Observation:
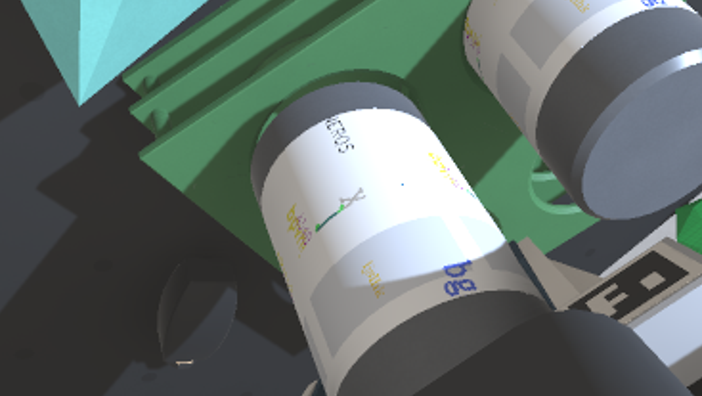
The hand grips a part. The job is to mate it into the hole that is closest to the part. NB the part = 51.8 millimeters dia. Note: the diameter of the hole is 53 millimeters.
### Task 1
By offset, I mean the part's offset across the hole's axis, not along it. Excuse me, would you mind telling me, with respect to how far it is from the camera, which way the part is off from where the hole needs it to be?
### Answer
Too near the camera
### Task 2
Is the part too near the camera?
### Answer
Yes
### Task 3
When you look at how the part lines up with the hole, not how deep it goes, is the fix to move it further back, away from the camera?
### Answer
Yes
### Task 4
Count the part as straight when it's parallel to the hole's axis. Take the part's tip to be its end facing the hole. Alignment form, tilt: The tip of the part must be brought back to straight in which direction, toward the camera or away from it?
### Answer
The tip must be brought back 2° toward the camera.
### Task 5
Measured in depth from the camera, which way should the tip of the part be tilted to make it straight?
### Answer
Toward the camera
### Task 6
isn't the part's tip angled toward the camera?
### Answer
no
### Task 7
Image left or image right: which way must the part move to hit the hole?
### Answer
Image right
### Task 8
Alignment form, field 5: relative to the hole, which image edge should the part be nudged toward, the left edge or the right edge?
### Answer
Right edge
